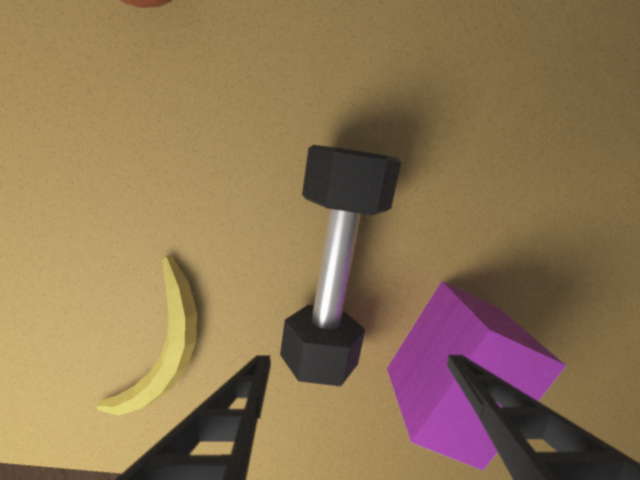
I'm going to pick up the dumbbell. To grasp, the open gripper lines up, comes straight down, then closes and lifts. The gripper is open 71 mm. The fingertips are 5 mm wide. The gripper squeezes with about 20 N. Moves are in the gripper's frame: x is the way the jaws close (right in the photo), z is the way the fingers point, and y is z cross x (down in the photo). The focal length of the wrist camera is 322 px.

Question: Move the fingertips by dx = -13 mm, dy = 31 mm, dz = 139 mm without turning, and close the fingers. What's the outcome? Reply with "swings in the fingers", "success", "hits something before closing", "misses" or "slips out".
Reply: swings in the fingers

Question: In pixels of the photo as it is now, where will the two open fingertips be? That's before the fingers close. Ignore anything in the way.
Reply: (277, 289) and (362, 289)

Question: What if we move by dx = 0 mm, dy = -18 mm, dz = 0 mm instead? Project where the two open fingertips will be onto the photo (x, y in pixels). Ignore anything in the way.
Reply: (268, 319) and (451, 319)

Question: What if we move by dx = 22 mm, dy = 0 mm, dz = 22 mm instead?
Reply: (324, 331) and (475, 331)

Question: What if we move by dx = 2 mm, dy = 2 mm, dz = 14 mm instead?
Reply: (280, 344) and (439, 344)

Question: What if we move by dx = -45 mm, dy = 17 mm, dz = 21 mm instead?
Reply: (182, 363) and (331, 362)
